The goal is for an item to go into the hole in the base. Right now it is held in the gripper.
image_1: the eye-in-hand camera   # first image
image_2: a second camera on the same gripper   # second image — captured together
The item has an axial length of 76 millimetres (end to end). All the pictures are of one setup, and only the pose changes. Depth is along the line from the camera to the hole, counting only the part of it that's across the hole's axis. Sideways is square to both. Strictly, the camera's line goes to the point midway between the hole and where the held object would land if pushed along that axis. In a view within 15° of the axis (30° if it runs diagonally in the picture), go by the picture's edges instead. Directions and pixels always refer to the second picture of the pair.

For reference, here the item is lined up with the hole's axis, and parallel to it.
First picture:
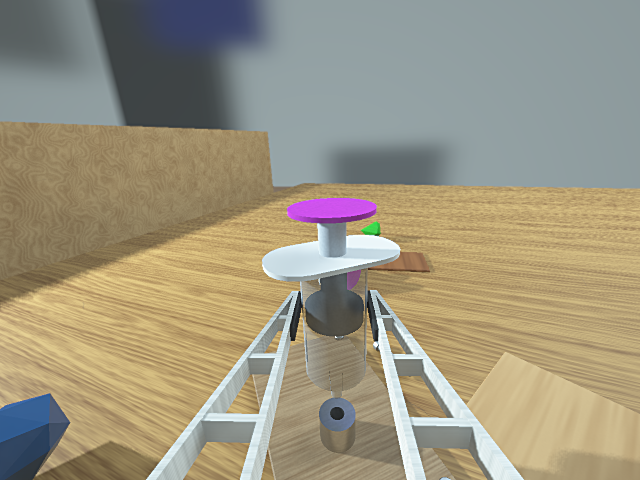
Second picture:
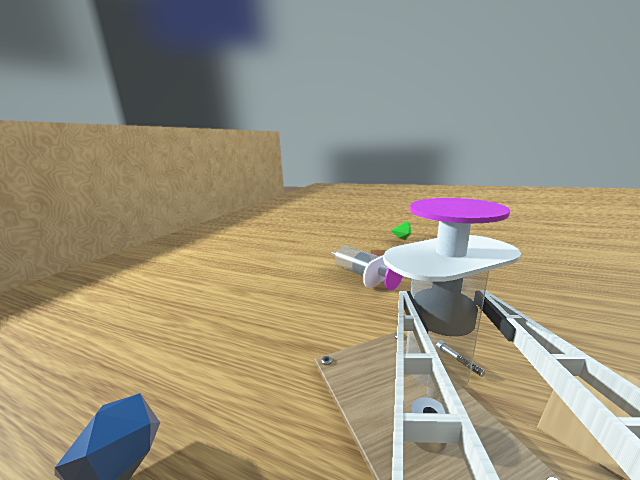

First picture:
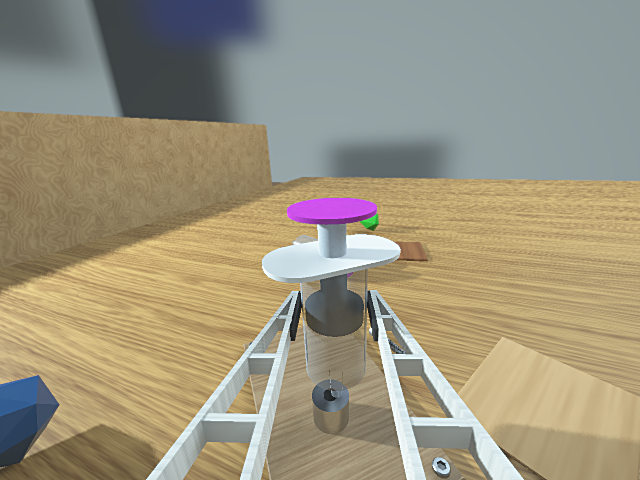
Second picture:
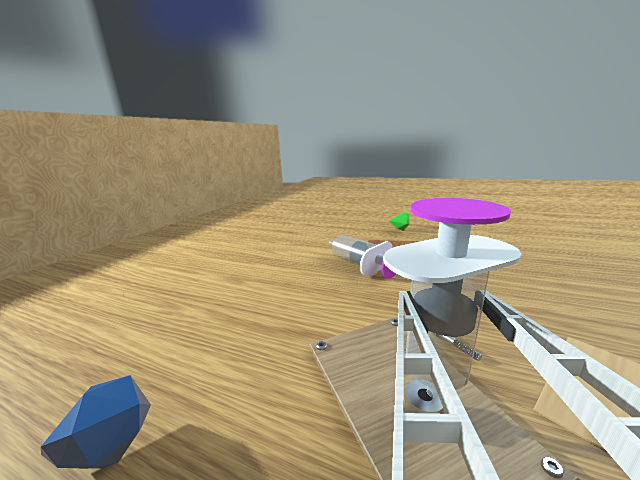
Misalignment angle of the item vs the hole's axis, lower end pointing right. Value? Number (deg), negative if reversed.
0
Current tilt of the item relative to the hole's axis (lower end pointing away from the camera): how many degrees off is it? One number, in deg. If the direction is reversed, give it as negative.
0
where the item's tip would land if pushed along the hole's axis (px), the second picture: (432, 395)
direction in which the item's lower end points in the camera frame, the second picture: [0.04, 0.94, 0.34]
